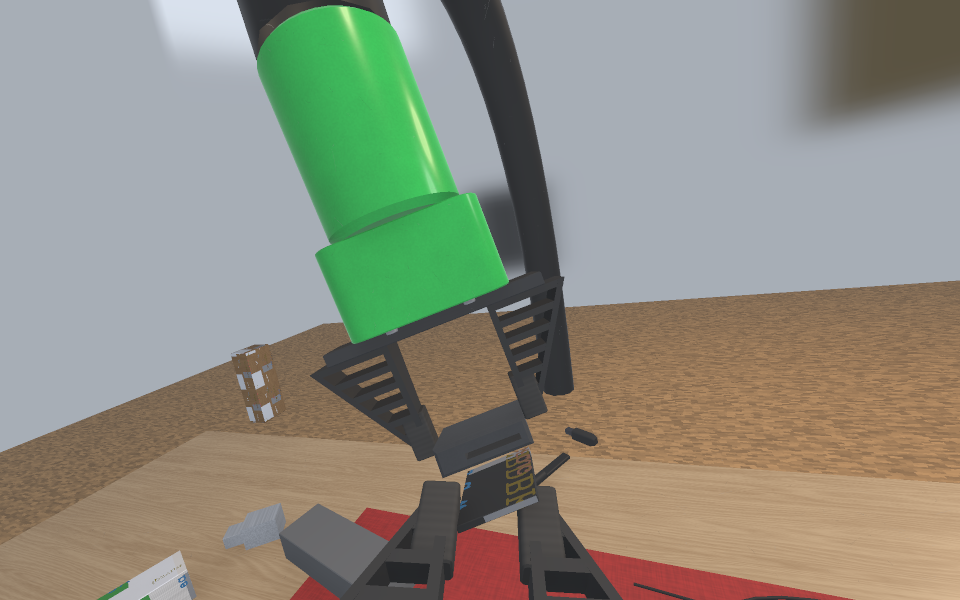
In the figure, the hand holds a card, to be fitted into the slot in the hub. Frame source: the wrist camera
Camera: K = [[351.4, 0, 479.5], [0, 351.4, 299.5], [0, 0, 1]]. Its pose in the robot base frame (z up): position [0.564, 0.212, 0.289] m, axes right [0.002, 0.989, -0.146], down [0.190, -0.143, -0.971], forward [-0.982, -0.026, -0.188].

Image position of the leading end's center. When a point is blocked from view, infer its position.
(499, 461)
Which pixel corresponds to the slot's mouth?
(493, 446)
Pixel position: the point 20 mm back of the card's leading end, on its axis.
(498, 490)
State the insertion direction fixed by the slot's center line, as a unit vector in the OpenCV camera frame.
[0.04, 0.08, 1.00]
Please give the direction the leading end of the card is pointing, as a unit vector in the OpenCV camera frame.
[0.07, 0.01, 1.00]
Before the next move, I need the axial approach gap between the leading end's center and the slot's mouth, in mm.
19.2
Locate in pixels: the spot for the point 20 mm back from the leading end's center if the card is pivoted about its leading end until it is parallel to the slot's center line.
(500, 486)
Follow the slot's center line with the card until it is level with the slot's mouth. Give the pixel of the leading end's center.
(498, 444)
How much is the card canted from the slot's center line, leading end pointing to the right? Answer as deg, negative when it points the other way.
2
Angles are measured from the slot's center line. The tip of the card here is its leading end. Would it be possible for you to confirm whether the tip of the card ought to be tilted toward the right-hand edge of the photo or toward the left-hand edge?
It ought to be tilted toward the left-hand edge.
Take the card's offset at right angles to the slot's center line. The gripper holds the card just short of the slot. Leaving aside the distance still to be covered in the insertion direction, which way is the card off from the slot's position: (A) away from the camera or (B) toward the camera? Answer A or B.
B
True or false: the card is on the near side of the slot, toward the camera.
True
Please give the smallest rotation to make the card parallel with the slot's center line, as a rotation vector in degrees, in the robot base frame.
[-1, -4, 2]
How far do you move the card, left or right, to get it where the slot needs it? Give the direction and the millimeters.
2.2 mm left
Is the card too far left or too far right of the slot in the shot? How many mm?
Right, 2.2 mm
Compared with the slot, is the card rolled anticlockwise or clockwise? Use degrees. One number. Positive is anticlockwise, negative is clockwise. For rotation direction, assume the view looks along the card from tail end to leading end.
2
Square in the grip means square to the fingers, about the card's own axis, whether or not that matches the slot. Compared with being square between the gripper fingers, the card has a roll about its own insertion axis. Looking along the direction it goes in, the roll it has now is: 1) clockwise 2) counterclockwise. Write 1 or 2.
2
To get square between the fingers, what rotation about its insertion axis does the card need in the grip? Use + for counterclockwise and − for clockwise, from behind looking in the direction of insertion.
-25°
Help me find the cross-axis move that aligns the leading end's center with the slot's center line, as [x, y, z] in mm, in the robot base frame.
[0.2, -2.3, -0.6]
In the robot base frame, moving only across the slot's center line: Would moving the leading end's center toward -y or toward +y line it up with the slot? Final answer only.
-y
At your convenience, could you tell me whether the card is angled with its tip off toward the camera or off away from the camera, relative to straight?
Toward
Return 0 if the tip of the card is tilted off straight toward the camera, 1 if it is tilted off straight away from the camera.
0
